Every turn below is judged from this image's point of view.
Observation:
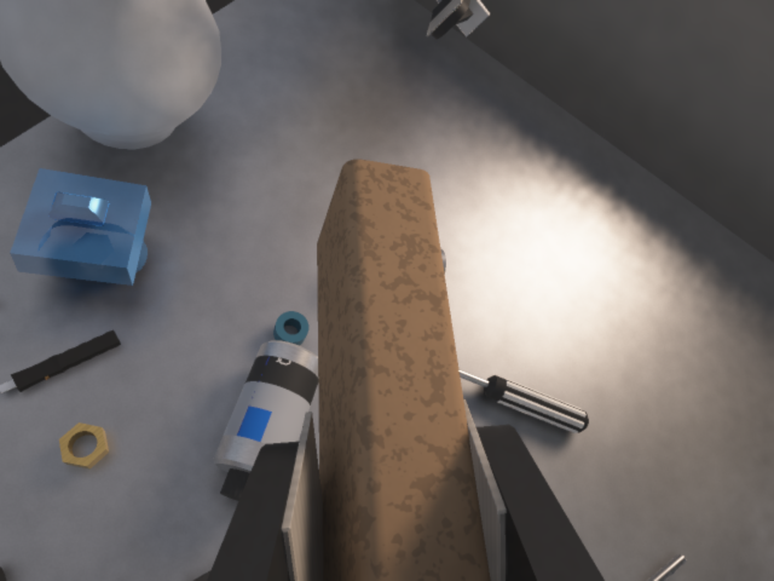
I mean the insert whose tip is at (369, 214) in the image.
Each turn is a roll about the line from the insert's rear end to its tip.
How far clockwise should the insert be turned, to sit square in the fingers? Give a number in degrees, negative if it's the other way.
-18.5
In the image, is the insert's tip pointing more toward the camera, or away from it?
away
